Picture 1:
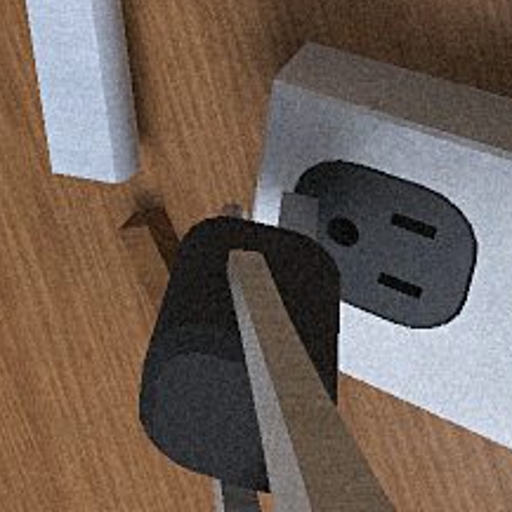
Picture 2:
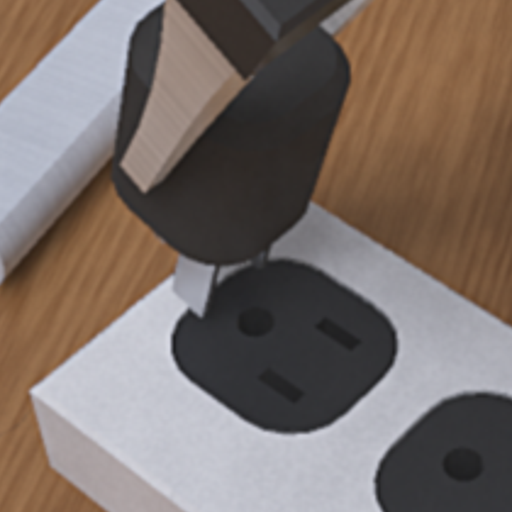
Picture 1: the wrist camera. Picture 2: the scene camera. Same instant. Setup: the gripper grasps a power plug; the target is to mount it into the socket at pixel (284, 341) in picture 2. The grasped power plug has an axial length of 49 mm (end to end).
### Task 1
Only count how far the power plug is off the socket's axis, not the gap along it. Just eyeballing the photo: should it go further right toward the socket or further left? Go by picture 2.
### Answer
It should go further right.
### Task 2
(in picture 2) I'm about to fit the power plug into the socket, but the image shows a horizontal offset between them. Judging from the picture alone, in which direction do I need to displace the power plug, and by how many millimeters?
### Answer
Right, 12.3 mm.
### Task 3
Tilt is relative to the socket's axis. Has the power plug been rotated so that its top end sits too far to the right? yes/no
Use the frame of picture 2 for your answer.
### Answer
yes
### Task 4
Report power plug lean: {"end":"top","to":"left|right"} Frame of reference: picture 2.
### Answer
{"end":"top","to":"right"}
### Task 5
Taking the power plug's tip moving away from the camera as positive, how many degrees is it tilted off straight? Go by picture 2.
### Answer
10°
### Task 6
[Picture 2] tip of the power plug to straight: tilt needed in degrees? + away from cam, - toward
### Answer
-10°
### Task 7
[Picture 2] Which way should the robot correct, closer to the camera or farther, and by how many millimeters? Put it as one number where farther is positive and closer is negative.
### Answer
-13.5 mm
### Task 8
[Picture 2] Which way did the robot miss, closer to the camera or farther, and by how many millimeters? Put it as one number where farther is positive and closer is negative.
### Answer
+13.5 mm
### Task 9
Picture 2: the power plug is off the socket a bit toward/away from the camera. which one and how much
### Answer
away, 13.5 mm
